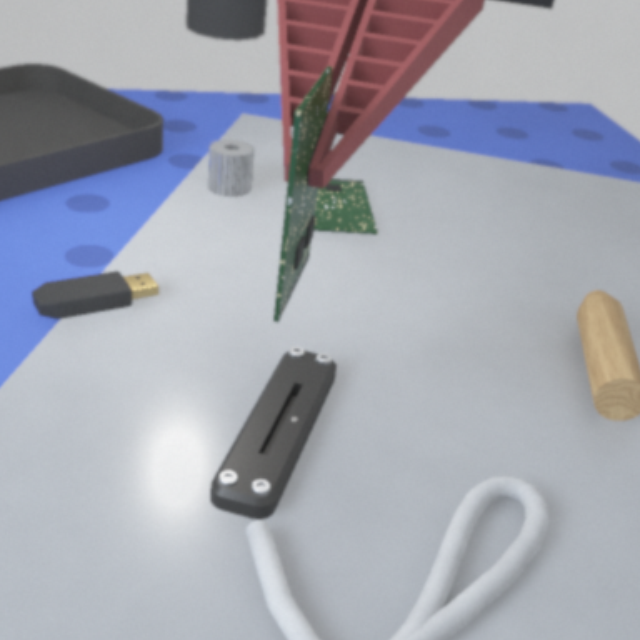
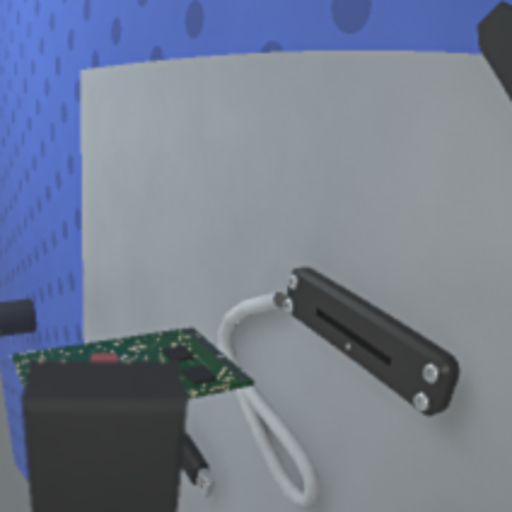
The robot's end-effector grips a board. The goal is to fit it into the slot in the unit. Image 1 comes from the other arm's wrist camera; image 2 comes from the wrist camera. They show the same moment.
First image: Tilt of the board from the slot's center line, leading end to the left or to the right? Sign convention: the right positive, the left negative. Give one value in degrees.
0
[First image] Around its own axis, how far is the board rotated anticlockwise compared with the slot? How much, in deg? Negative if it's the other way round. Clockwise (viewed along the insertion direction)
+3
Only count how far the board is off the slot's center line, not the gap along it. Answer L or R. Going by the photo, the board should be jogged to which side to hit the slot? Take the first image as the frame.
R
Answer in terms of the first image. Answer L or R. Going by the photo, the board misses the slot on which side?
L
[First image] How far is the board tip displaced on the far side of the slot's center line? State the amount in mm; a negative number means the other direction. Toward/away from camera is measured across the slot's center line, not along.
-3.9
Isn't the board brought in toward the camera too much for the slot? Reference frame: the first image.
Yes
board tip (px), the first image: x=292, y=288
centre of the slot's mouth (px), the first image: x=281, y=416
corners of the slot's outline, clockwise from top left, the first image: x=294, y=382, x=303, y=384, x=267, y=455, x=257, y=453
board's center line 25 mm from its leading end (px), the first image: x=300, y=212
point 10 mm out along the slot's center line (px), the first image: x=284, y=392
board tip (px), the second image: x=221, y=353
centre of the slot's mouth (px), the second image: x=351, y=335
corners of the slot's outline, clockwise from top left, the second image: x=316, y=307, x=391, y=358, x=389, y=366, x=315, y=314
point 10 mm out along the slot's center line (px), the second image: x=330, y=339
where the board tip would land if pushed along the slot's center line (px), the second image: x=344, y=329
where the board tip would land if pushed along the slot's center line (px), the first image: x=277, y=423
